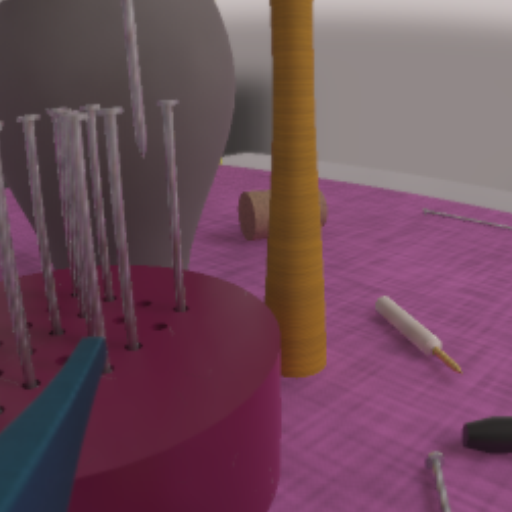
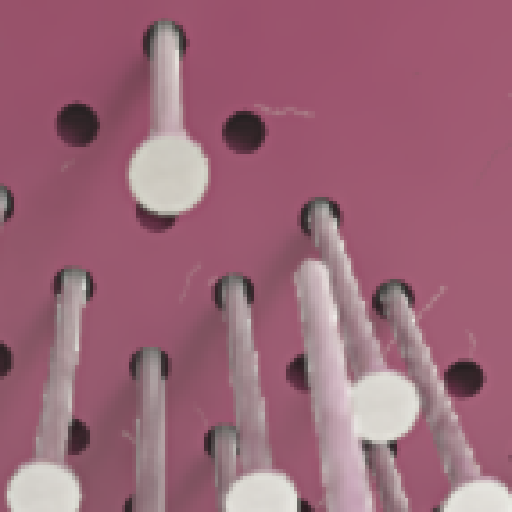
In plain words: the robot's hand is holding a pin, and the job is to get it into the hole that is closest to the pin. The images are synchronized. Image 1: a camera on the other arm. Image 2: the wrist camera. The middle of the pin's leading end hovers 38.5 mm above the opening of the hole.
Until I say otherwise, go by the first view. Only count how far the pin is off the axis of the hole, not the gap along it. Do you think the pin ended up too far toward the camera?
Yes
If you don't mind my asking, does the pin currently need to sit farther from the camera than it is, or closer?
farther
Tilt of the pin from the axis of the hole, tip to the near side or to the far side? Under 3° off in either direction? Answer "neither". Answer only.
neither
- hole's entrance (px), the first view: (158, 326)
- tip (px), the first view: (143, 157)
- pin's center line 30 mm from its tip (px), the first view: (128, 10)
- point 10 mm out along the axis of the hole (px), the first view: (154, 285)
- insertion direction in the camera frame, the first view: [0.03, 0.90, 0.42]
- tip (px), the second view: (309, 261)
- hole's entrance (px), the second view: (244, 132)
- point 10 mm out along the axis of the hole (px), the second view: (249, 157)
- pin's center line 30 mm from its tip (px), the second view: (337, 431)
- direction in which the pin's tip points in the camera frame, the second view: [0.02, -0.47, 0.88]
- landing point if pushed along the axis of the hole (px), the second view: (276, 141)
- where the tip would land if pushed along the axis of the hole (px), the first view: (158, 332)
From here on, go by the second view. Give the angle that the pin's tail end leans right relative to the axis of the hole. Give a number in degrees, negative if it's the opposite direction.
-1
